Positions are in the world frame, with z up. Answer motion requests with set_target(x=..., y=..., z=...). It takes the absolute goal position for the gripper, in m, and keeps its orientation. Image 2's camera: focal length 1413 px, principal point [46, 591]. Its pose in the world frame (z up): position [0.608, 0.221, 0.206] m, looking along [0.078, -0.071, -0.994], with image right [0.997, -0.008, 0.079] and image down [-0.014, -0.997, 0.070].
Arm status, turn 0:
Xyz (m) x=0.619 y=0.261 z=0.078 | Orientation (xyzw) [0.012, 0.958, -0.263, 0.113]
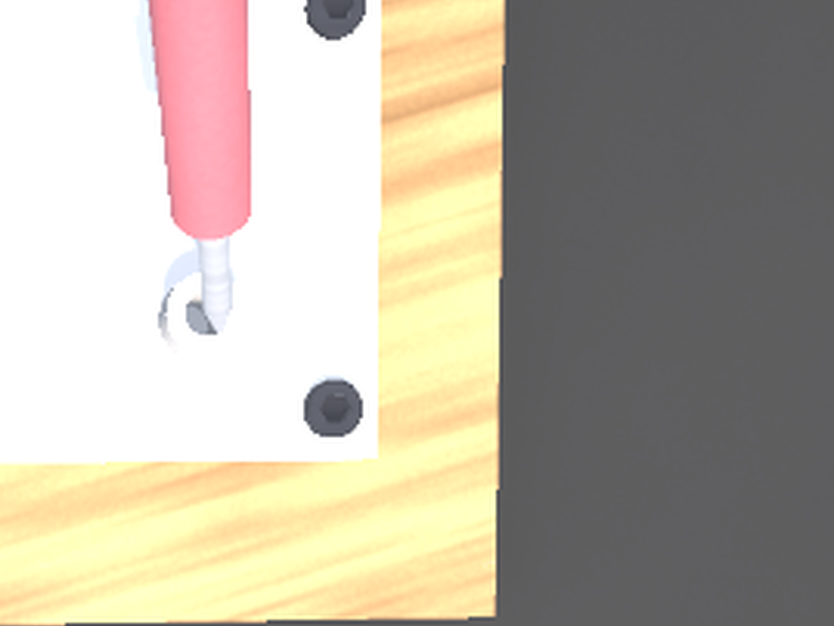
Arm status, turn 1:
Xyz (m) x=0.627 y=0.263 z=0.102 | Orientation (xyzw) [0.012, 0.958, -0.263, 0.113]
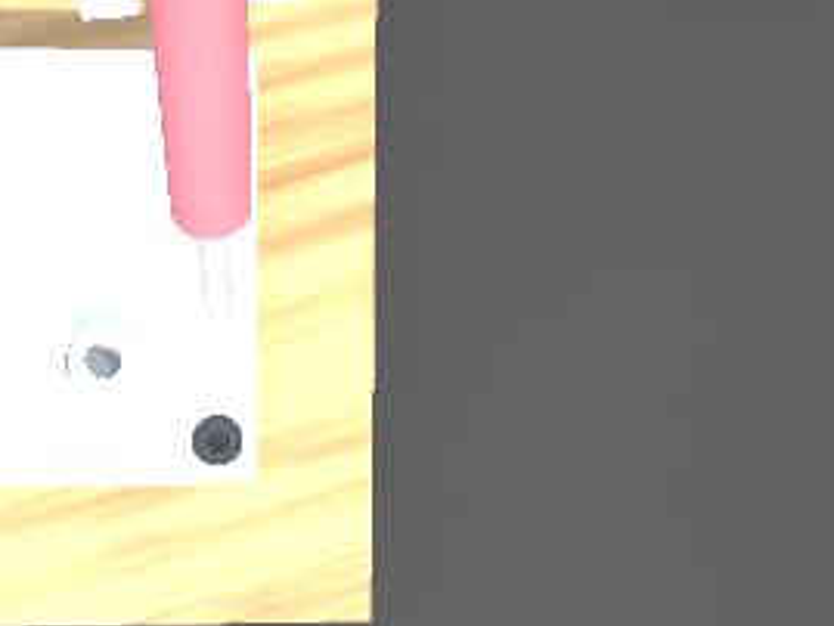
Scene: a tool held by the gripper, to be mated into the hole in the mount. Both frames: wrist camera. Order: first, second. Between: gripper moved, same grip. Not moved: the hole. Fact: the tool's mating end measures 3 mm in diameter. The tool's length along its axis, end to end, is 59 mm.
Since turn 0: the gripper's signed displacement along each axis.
x=0.008 y=0.002 z=0.024
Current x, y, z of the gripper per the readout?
x=0.627 y=0.263 z=0.102
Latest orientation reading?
[0.012, 0.958, -0.263, 0.113]
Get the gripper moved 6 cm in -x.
set_target(x=0.567, y=0.263, z=0.102)
